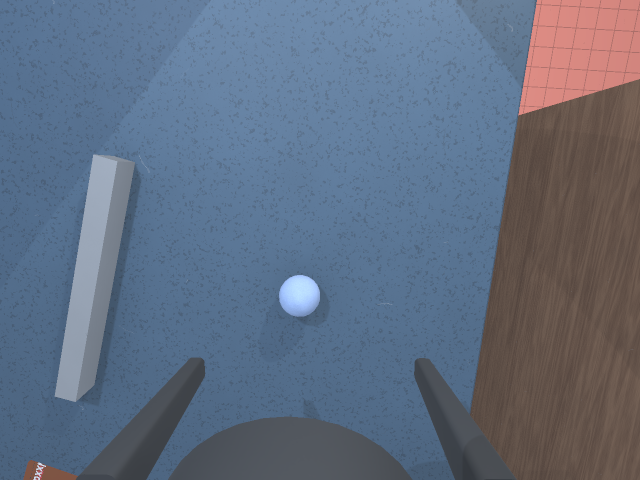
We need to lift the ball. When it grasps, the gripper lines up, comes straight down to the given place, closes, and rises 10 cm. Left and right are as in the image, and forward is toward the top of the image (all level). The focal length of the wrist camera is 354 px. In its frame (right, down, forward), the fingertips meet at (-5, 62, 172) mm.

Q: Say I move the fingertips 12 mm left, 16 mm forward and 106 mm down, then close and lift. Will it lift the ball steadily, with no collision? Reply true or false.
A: false

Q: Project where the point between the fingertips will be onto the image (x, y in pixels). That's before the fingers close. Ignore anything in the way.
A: (300, 274)

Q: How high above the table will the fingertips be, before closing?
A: 22 mm
